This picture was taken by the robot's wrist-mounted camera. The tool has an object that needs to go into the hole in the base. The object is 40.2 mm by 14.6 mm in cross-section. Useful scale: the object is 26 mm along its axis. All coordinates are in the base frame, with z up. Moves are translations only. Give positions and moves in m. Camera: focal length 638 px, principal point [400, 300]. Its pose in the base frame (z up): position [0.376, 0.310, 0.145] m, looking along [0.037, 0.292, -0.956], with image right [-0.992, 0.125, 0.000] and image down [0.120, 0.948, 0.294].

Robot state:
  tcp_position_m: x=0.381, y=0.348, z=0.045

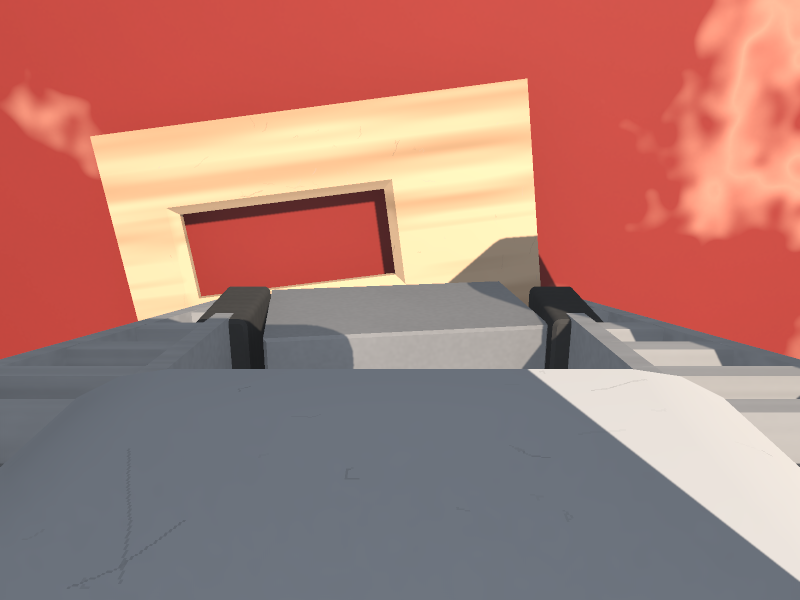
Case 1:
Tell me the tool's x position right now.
0.381 m
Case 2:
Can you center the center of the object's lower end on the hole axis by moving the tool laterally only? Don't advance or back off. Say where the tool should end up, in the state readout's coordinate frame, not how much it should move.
x=0.402, y=0.337, z=0.045
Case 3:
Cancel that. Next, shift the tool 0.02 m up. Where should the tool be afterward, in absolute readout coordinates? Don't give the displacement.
x=0.381, y=0.348, z=0.065
